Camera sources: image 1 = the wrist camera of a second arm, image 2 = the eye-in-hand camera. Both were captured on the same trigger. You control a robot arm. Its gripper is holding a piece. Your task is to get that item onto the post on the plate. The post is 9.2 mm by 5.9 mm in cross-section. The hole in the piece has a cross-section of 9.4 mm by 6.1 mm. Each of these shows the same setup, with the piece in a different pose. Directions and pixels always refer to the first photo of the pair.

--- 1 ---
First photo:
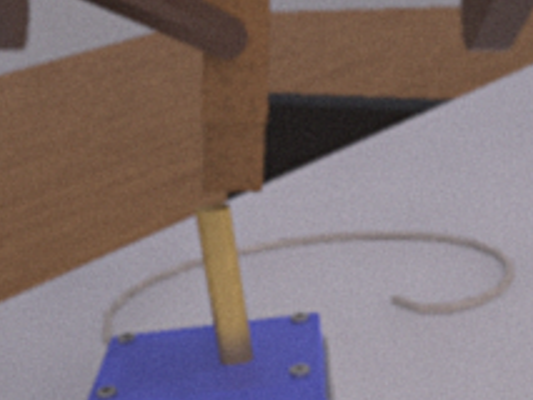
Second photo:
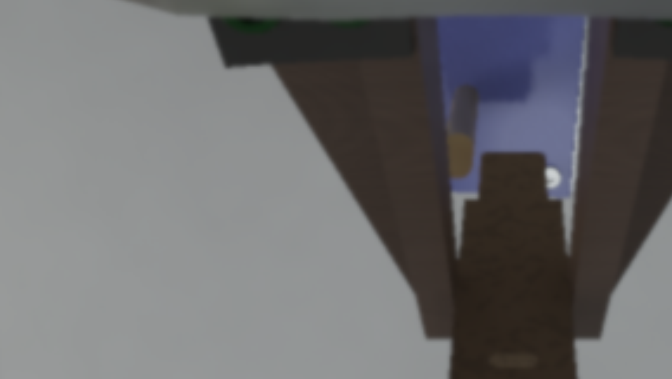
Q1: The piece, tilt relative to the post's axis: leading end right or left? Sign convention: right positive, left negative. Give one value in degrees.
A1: -10
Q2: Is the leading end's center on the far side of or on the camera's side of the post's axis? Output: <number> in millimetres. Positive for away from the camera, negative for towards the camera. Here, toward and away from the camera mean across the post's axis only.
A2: 10.0
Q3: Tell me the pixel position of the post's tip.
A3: (212,208)
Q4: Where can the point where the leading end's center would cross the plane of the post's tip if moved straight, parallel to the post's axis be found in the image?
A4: (234,193)

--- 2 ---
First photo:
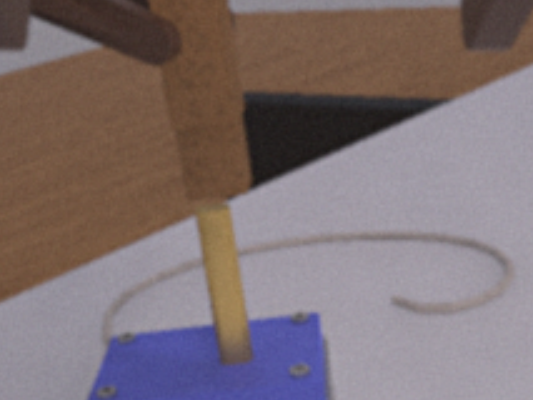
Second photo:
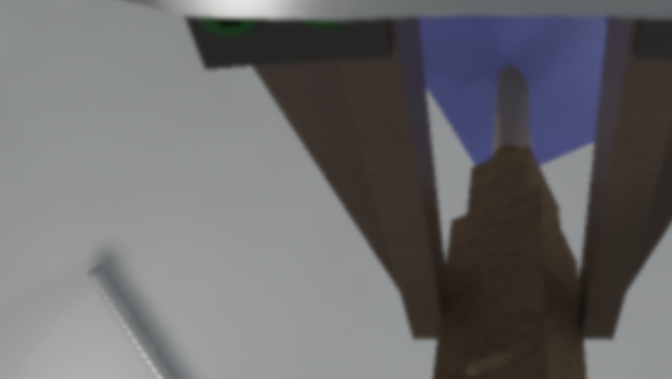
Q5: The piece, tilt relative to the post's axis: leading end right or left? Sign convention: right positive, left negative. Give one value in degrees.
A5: 0
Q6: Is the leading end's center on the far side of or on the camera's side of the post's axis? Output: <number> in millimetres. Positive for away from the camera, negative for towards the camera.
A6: -0.9
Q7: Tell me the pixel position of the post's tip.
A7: (212,208)
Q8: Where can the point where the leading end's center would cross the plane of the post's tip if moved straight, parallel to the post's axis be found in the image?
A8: (222,207)

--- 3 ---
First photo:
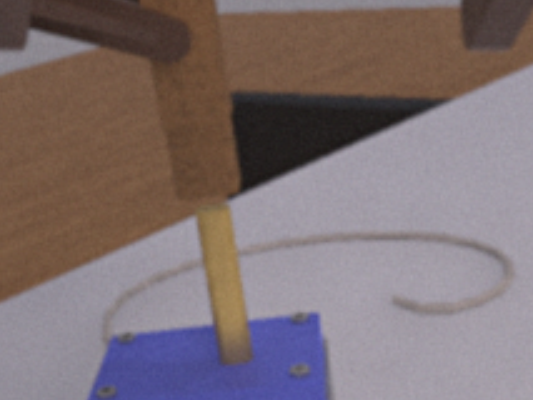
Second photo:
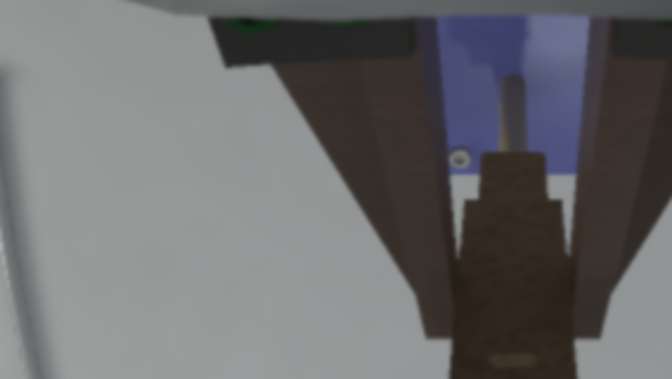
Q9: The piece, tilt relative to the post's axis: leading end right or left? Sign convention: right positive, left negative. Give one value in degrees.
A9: 0
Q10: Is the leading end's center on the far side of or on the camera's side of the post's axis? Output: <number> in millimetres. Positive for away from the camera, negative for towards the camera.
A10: 0.0
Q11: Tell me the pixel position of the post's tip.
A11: (212,208)
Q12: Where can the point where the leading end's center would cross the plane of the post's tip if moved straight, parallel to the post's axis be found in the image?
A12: (212,208)
